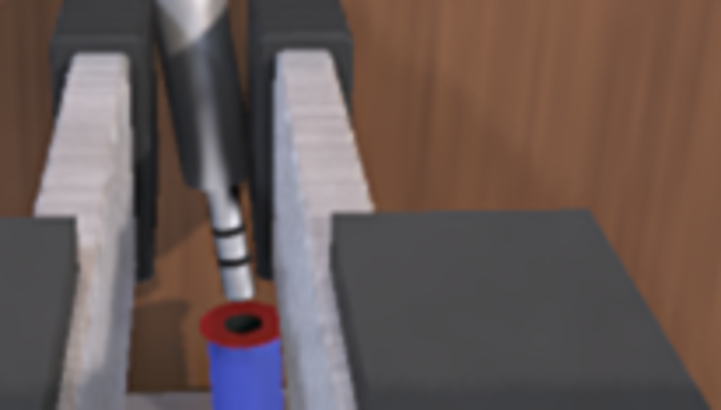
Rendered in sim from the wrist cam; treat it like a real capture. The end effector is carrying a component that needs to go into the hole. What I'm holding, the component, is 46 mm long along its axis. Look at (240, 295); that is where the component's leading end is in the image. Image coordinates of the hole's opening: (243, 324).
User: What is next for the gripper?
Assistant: Tilt the component's back end 6 deg right, pivoting on its leading end. Move the component 1 mm towards the camera. Then push it straight in.
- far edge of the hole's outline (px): (242, 313)
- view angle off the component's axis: 60 deg
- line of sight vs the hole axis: 59 deg
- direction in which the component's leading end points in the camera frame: [0.17, 0.93, 0.32]
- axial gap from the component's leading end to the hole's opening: 3 mm
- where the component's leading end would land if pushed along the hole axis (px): (242, 321)
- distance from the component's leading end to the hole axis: 1 mm
